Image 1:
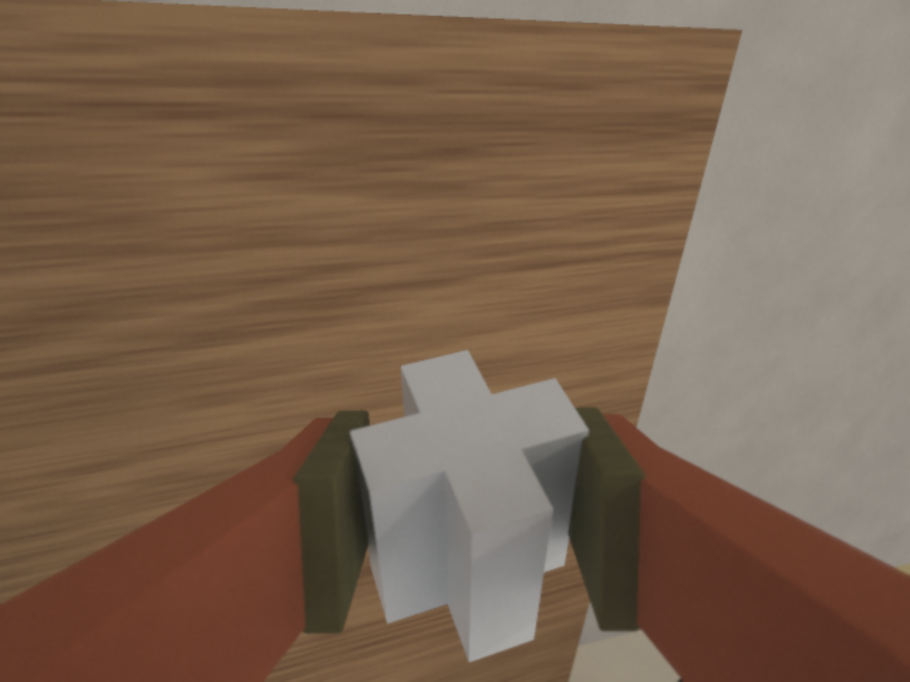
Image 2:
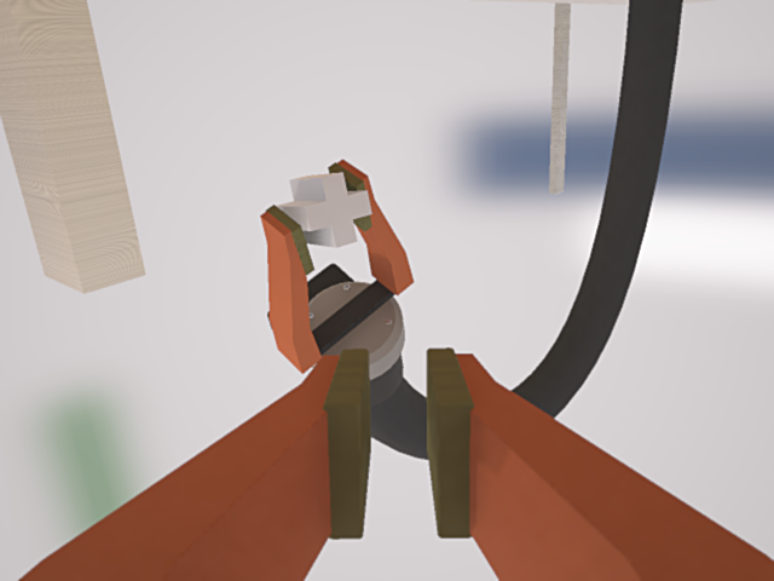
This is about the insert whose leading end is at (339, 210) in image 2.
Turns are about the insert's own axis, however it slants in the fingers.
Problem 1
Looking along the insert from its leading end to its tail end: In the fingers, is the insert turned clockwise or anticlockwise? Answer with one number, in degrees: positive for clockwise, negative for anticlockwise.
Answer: 19
